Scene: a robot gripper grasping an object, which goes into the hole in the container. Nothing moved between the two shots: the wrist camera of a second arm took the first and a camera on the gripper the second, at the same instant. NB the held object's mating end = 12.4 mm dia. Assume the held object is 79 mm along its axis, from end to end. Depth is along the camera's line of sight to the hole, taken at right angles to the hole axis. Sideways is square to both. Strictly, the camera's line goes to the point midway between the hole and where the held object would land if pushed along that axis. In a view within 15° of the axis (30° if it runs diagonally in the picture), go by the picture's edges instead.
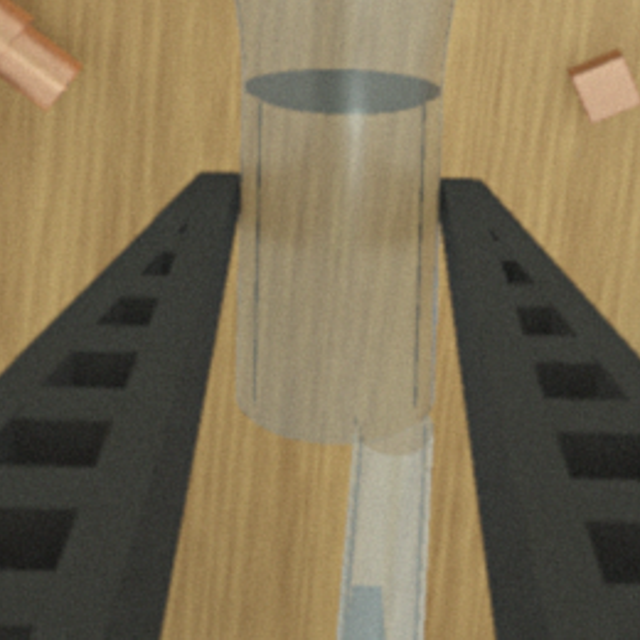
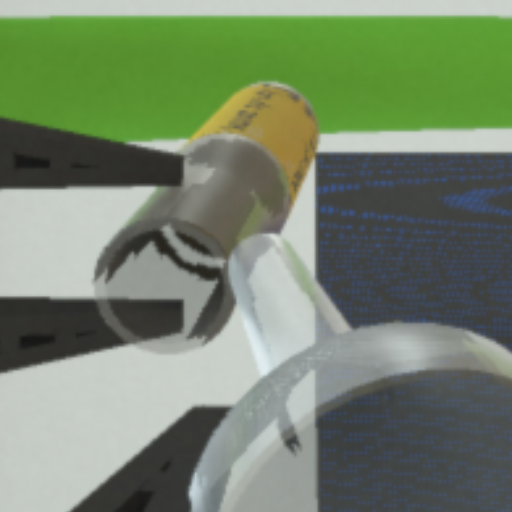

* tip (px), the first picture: (394, 425)
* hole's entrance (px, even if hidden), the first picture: (334, 395)
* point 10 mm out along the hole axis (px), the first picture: (332, 482)
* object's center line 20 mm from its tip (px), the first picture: (386, 543)
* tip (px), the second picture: (263, 266)
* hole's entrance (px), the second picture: (164, 287)
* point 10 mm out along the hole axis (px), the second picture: (149, 309)
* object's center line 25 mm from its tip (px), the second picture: (295, 330)
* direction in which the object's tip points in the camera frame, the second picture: [-0.27, -0.21, 0.94]
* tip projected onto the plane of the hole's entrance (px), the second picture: (273, 243)
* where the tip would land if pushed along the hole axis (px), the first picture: (396, 334)
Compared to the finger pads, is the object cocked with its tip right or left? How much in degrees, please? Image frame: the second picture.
17° left
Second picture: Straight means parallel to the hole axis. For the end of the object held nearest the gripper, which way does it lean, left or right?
right
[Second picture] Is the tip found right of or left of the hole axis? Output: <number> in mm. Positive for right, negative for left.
11
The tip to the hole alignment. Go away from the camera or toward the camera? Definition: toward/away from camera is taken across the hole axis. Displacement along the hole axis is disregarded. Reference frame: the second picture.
away
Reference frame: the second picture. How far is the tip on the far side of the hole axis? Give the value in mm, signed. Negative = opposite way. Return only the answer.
-14
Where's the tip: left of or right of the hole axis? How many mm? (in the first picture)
7 mm right
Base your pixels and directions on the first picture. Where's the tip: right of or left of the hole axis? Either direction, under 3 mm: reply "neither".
right
